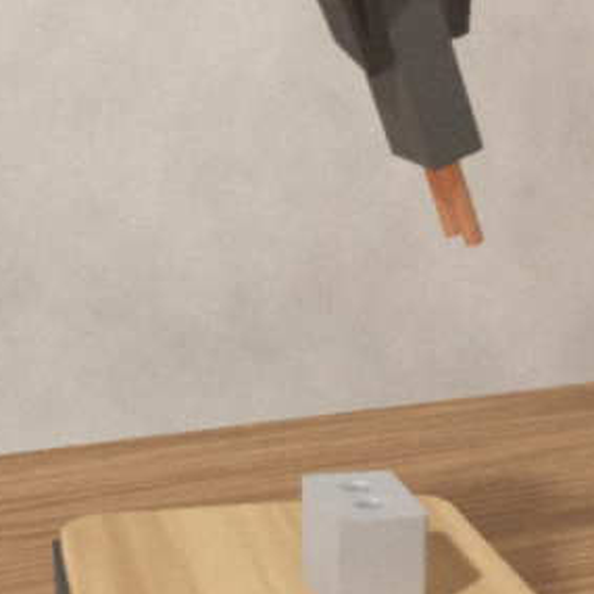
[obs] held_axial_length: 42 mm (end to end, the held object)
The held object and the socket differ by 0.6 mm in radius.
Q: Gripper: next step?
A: Tilt the held object's upper end 19° to the right and 11° away from the viewer, pivoting on its leading end. Turn it 7° clockwise, as seen from its upper end. Shift the held object 14.7 mm to the left and 39.2 mm toward the viewer. Then push it straight in.

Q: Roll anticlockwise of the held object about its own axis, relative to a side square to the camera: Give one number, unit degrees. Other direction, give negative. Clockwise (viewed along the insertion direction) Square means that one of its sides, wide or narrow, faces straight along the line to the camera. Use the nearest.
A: 20

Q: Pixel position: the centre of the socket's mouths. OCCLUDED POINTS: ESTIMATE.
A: x=363, y=494

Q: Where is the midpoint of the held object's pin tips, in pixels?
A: x=464, y=238

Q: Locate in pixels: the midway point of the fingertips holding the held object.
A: x=401, y=37

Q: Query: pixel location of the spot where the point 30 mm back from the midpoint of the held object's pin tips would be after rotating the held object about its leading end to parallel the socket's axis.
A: x=471, y=42

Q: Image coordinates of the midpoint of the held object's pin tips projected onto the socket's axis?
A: x=366, y=280
